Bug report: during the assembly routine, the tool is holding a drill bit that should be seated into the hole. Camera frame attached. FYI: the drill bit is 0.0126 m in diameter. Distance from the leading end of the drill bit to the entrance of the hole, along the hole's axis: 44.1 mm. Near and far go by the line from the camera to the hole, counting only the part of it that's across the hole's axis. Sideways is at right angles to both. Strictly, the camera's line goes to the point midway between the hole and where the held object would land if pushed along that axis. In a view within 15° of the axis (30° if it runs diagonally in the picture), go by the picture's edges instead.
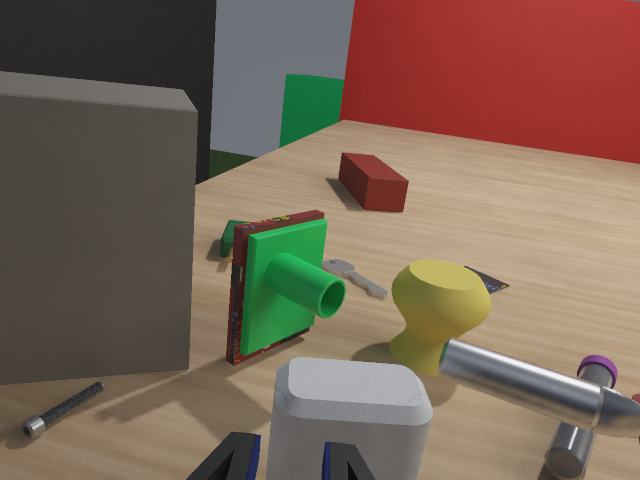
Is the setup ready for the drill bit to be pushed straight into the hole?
Not yet. Swing the drill bit's rear end 9° down in the image and 12° toward the camera, pivoting on its leading end. Then guide it straight in.
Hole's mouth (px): (332, 299)
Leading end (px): (442, 355)
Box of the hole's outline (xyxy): [320, 282, 344, 315]
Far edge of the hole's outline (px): (341, 303)
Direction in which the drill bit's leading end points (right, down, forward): [-0.88, -0.24, 0.40]
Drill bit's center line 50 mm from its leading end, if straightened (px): (626, 450)
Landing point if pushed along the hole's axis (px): (332, 299)
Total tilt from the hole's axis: 15°
